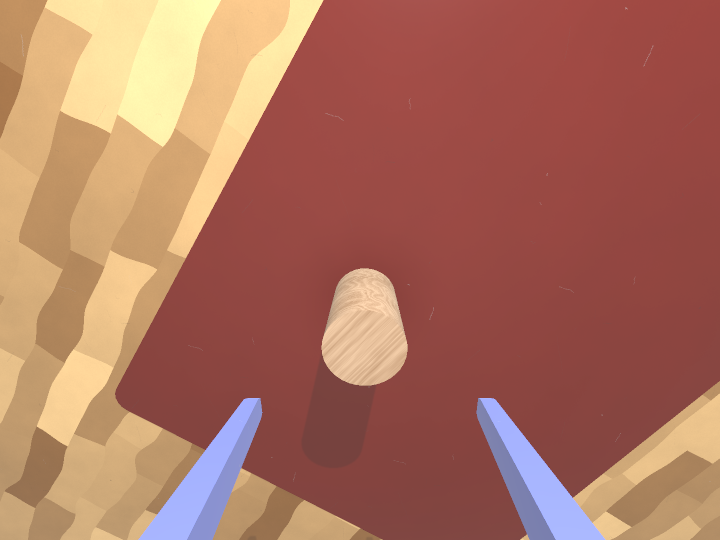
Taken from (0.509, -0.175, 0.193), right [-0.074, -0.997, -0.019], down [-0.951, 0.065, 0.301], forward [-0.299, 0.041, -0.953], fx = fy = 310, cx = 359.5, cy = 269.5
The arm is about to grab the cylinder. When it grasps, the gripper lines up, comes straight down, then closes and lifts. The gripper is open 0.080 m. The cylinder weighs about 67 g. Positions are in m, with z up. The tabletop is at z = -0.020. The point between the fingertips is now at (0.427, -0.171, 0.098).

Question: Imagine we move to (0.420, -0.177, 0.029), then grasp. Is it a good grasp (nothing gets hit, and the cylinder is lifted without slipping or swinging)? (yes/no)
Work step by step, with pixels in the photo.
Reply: Open fingertips: (311, 330) and (447, 329)
Their height above the table: 0.049 m
Way in: clear.
The fingers overlap it by 0.022 m from their tips.
Width at the pads: 0.044 m
Once gripped, the pads press on it head-on.
Weight: about 67 g
Center of mass: (364, 318), 0.000 m horizontally from the middle of where it's gripped
The pads can hold that.
Answer: yes

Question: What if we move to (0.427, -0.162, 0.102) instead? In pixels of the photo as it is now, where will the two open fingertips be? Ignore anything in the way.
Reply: (234, 414) and (457, 415)

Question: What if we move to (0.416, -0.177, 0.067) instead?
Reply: (298, 375) and (466, 375)
